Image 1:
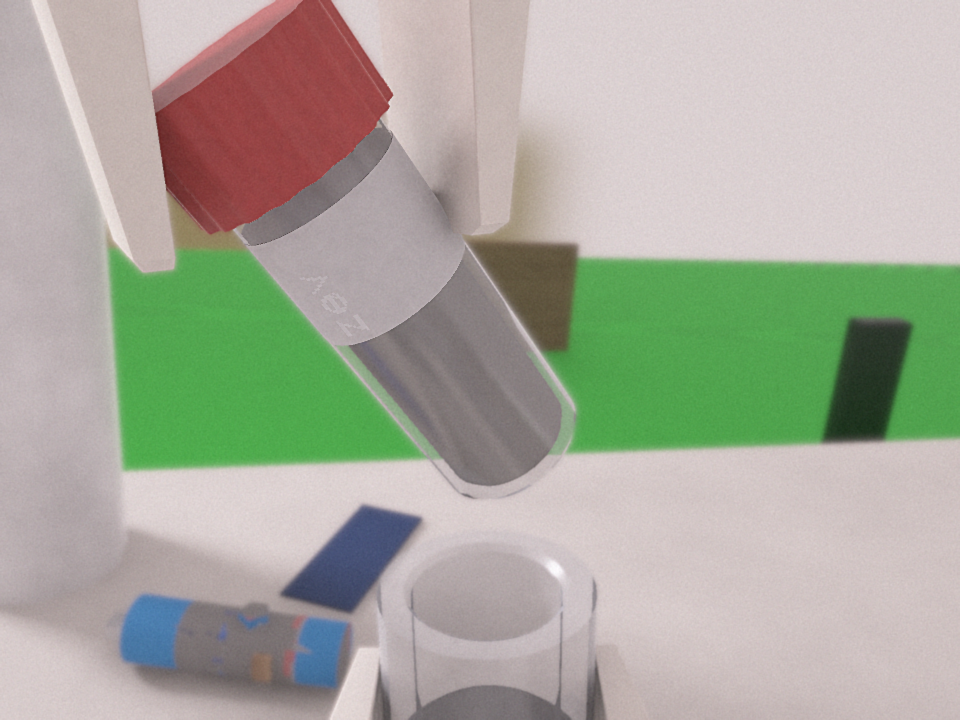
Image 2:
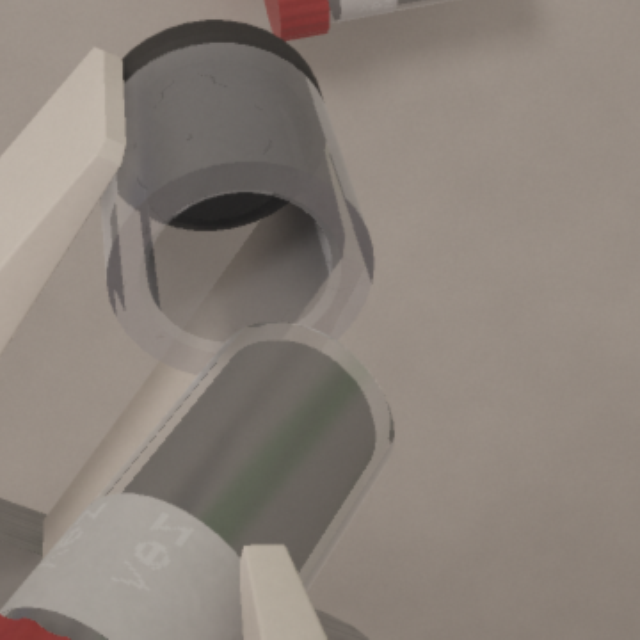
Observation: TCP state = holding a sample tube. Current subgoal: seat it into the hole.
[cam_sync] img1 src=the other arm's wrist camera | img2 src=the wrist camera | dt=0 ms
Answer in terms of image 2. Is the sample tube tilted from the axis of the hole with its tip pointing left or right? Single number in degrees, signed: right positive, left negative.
33
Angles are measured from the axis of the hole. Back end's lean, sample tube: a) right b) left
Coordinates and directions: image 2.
b
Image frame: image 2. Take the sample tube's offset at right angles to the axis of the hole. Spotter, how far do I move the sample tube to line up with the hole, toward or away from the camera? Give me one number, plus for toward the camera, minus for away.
+0.8 mm
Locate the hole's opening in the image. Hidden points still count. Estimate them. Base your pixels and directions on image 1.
[486, 586]
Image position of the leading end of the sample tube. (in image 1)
[514, 446]
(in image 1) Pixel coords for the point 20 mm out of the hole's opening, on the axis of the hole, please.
[483, 402]
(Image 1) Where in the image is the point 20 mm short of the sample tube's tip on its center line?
[398, 293]
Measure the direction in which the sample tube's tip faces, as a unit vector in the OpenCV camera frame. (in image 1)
[0.51, 0.69, 0.51]
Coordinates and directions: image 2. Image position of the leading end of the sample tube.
[307, 397]
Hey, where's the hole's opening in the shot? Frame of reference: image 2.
[240, 274]
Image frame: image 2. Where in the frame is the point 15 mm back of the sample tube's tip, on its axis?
[213, 528]
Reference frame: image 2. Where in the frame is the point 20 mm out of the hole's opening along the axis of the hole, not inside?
[275, 446]
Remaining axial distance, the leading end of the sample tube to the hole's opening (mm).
14.9 mm
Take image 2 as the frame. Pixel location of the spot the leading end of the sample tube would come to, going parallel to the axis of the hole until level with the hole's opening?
[278, 275]
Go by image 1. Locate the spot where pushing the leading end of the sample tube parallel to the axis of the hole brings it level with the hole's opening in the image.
[514, 578]
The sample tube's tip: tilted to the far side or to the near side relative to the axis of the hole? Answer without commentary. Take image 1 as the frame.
Far side
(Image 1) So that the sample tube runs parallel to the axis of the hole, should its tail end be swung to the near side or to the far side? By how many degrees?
17° to the far side
